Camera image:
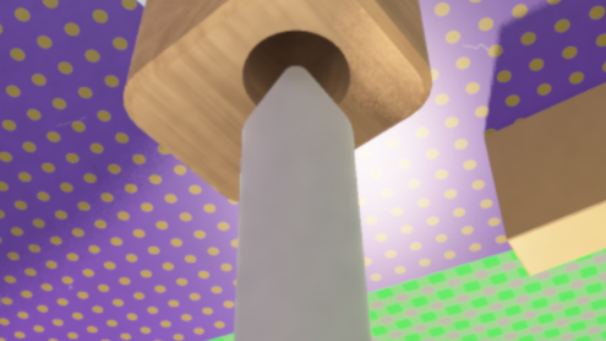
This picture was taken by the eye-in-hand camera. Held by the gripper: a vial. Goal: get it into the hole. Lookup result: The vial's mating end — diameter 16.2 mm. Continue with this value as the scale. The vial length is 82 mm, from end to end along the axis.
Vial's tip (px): [295, 76]
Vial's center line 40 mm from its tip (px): [300, 274]
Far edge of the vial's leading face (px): [295, 87]
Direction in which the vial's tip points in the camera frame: [-0.02, -0.77, 0.64]

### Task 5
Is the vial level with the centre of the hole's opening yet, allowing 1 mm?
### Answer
Yes
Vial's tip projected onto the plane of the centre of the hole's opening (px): [295, 75]

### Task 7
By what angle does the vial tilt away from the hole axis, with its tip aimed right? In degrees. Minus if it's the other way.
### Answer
-1

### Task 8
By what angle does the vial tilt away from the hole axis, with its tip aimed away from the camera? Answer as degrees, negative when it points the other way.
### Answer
-2

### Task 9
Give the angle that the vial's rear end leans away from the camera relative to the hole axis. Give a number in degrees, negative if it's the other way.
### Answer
2

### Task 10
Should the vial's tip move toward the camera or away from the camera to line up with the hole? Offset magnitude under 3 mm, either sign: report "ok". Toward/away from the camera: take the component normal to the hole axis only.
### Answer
ok
